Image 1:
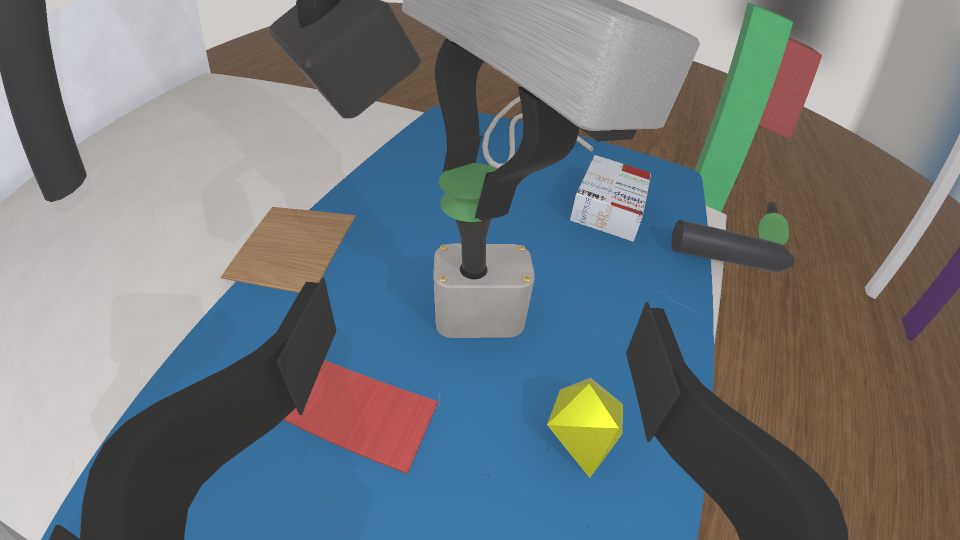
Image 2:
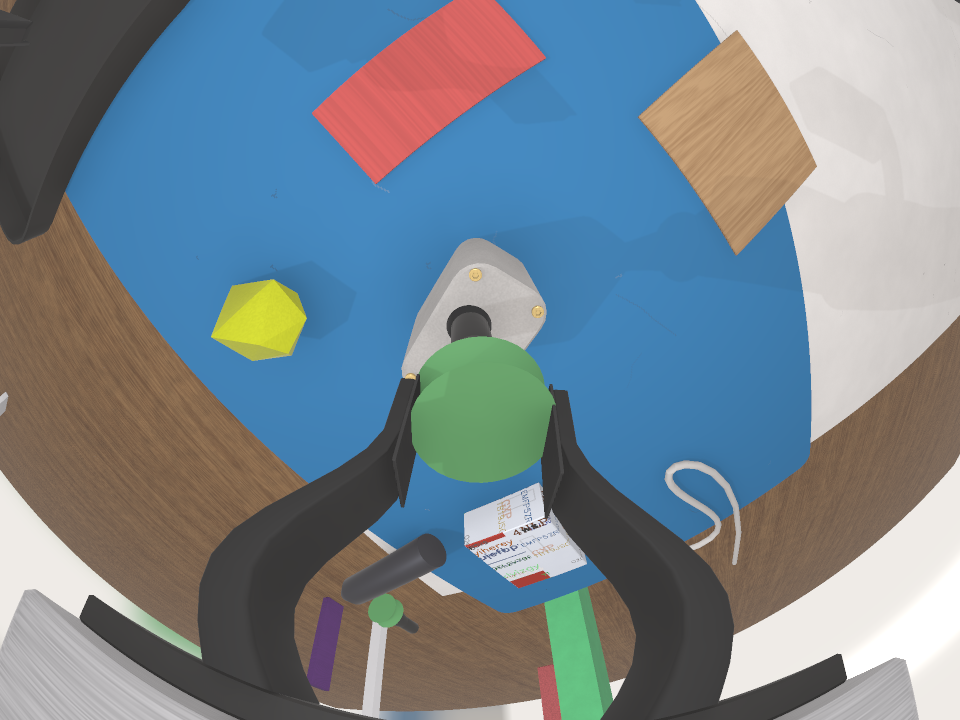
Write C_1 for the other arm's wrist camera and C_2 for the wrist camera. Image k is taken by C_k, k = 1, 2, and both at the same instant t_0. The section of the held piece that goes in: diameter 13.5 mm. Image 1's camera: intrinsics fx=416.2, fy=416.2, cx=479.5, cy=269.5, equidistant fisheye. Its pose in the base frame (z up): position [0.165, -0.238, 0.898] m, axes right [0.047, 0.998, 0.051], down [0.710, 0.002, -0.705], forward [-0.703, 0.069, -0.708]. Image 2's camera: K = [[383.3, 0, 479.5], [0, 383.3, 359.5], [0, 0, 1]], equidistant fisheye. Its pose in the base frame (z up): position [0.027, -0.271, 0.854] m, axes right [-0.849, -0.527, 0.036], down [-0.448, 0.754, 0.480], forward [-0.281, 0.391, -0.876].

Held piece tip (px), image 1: (474, 266)
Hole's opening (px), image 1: (473, 269)
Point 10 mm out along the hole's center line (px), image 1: (474, 256)
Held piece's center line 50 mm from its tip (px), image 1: (472, 192)
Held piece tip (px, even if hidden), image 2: (470, 329)
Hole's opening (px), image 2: (469, 326)
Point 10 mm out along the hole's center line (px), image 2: (469, 338)
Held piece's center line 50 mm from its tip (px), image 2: (481, 410)
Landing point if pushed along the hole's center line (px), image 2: (470, 327)
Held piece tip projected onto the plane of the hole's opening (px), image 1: (473, 268)

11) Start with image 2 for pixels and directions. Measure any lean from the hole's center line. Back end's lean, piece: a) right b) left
a

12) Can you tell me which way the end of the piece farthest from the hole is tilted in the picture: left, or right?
Right

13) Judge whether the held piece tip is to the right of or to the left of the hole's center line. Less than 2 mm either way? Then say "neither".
neither

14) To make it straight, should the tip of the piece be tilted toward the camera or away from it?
The tip should be tilted 2° toward the camera.

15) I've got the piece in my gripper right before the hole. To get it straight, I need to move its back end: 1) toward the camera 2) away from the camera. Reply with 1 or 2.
2
